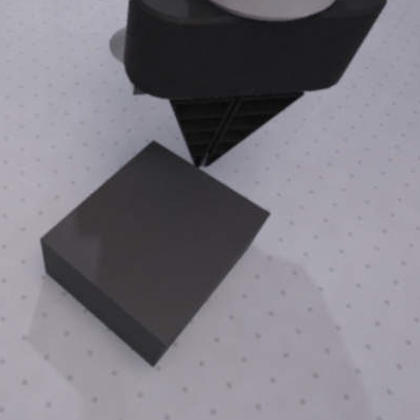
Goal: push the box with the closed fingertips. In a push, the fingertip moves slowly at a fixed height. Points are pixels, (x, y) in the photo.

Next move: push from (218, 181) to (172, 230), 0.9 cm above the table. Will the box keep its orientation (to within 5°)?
Yes
